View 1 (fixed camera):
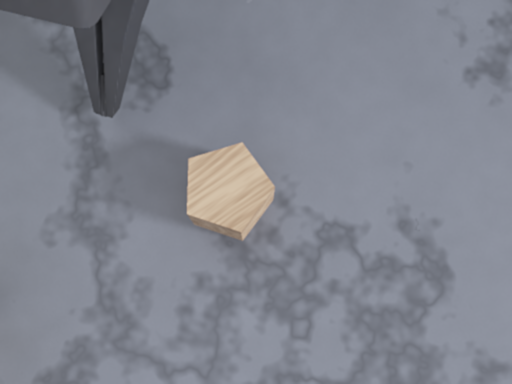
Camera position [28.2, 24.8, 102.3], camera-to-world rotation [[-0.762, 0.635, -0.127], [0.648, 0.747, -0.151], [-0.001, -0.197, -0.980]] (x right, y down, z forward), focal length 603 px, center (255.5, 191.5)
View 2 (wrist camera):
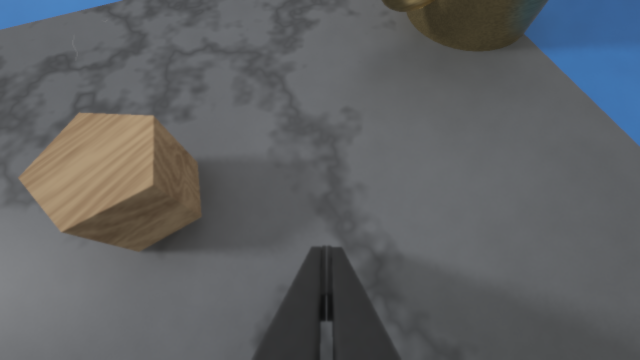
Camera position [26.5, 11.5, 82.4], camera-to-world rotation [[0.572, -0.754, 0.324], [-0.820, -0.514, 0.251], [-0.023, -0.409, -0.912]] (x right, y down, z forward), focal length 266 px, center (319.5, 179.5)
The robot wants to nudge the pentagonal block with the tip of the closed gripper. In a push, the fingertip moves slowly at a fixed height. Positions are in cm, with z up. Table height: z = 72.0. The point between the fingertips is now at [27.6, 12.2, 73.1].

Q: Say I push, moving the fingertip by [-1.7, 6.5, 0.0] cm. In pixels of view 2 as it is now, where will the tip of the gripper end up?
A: [159, 194]

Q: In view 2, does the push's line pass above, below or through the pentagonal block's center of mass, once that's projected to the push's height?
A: Through it

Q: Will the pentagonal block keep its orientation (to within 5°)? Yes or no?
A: Yes
